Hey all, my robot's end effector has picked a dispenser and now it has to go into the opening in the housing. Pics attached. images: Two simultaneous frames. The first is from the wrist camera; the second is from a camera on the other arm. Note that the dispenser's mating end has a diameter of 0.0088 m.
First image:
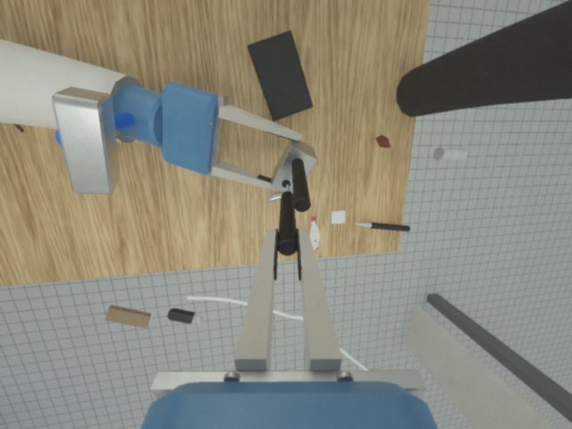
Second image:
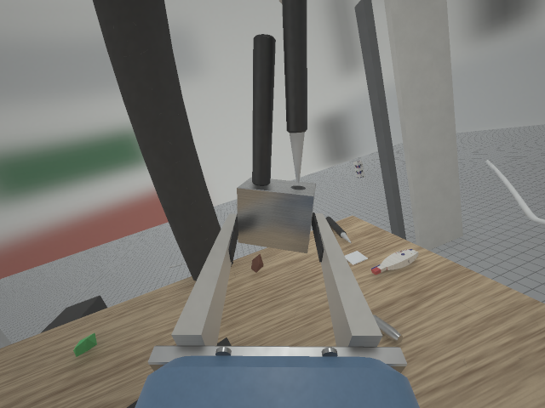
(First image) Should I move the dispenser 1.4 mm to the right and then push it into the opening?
Not yet. That move goes the wrong way. Tilt the dispenser's back end 6° further from the camera, pivoting on its tip. Move the dispenser 1.4 mm to the left. Then push it straight in.
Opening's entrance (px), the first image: [286, 183]
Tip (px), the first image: [287, 185]
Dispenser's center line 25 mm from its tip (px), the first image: [287, 194]
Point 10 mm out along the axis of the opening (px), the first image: [286, 188]
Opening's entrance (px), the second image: [298, 187]
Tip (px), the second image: [297, 182]
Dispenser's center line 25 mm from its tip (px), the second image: [297, 141]
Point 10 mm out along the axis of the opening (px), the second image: [299, 171]
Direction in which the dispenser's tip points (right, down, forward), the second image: [0.06, 0.92, 0.39]
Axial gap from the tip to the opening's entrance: 2.8 mm
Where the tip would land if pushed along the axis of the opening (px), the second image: [297, 187]
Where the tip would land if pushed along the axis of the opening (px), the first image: [287, 184]
